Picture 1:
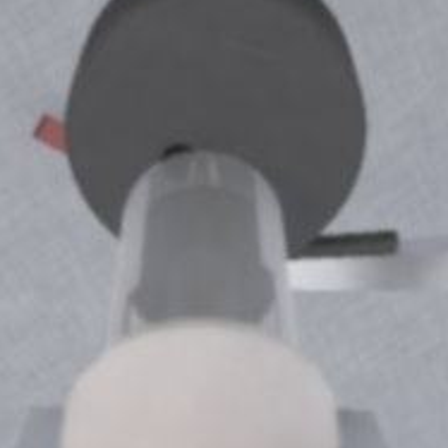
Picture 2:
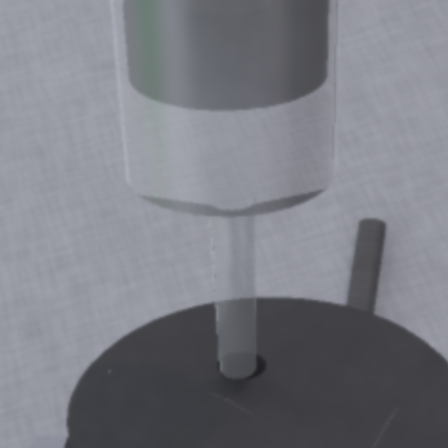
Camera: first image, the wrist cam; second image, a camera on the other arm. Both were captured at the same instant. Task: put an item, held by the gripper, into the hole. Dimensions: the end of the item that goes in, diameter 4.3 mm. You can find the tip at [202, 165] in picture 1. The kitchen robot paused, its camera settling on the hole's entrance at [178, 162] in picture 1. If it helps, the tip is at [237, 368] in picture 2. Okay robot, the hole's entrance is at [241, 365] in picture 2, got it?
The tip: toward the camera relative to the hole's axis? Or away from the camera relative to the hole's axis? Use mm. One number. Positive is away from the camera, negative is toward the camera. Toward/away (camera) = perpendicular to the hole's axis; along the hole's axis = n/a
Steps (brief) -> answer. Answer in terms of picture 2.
Picture 2: tip at [237, 368], hole at [241, 365]
Picture 1: tip at [202, 165], hole at [178, 162]
Let g be the gap along the axis, d the offset away from picture 2's camera, and s the offset to the right in picture 2
s ≈ -0.4 mm
In picture 2 it looks -0.3 mm out along the axis: 0.83 g + 0.56 d = -0.3
In picture 1 it looks 3.1 mm across the axis (right is positive): -0.97 d - 0.26 s = 3.1
Solving: g = 1.7 mm, d = -3.1 mm
=> -3.1
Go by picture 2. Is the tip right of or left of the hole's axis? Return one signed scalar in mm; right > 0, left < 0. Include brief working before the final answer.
Tip at [237, 368], hole at [241, 365]
Gap along the axis ≈ 1.7 mm
Pushed straight in, it lands at [238, 382]
Its miss has a component of 4.3 px left
Scale that way ≈ 9.92 px/mm
Offset = 4.3 / 9.92 = 0.4 mm
=> -0.4
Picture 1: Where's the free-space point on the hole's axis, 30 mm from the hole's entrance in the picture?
[171, 250]
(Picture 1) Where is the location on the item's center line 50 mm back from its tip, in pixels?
[202, 332]
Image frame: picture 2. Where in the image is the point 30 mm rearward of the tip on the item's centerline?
[228, 74]
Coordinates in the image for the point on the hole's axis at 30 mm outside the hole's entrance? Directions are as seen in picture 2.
[233, 79]
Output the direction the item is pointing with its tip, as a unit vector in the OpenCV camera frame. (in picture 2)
[0.01, 0.81, 0.58]
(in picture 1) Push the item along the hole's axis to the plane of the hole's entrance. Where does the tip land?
[202, 161]
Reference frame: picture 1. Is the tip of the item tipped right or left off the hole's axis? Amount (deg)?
left, 1°
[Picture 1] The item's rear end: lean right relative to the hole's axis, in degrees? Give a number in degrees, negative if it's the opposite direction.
1
